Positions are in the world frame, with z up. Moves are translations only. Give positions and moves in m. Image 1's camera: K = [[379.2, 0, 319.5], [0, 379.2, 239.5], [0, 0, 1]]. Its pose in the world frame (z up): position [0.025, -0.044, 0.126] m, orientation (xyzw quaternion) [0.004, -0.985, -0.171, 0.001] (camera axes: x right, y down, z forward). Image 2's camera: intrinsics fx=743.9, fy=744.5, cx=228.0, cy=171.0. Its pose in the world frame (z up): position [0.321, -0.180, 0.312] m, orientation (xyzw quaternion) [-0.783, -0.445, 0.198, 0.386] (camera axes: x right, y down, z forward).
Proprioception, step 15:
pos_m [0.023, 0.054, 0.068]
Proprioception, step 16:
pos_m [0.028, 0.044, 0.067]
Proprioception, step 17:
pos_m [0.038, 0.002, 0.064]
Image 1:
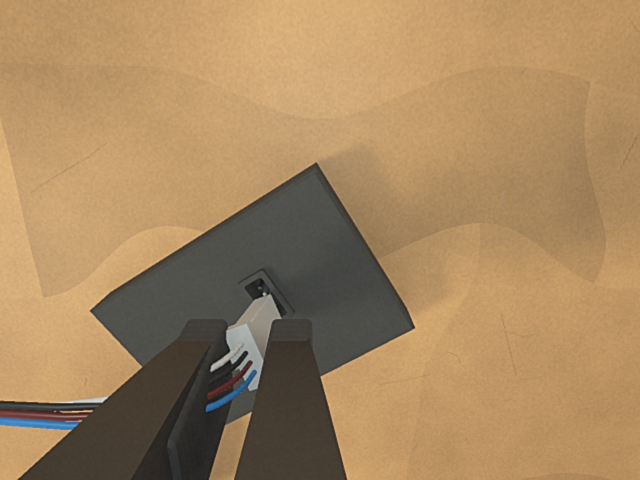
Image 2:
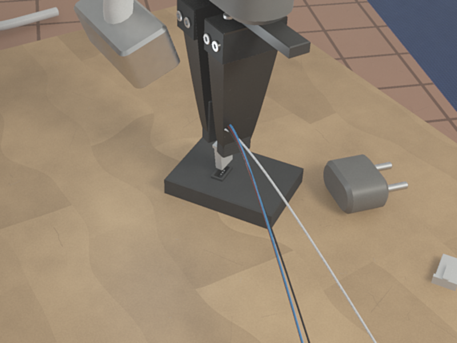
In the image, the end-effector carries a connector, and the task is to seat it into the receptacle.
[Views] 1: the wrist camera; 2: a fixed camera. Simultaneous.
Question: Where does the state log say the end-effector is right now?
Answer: [0.038, 0.002, 0.064]
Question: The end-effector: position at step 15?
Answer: [0.023, 0.054, 0.068]
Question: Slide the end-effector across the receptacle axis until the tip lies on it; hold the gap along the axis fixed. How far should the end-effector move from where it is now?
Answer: [0.002, -0.003, 0.000]
